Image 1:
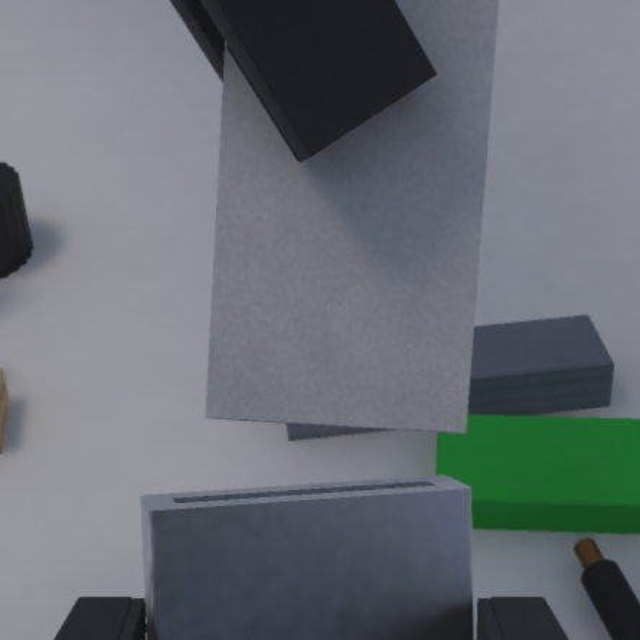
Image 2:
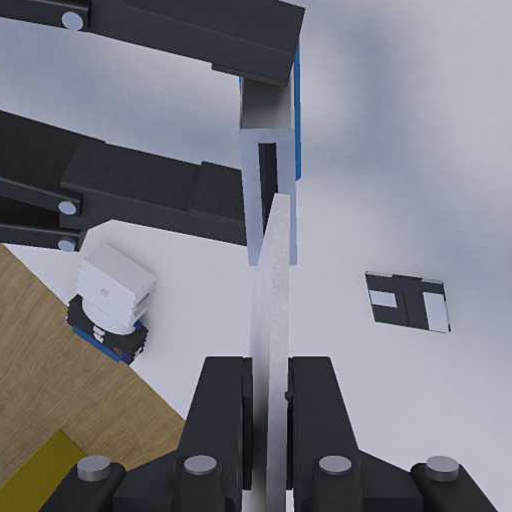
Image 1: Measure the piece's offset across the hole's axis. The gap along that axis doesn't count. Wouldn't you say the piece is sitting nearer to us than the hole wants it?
No

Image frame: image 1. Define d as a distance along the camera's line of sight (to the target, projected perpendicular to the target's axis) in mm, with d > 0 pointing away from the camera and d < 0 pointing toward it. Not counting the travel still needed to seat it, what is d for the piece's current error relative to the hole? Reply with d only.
0.9

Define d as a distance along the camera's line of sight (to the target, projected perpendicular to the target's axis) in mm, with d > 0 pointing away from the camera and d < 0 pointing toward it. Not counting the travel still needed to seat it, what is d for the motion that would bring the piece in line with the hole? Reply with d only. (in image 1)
-0.9

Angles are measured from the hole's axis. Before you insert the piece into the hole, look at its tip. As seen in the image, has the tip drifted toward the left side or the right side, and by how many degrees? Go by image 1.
The left side, 5 degrees

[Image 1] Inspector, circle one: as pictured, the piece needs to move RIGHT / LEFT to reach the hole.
Left
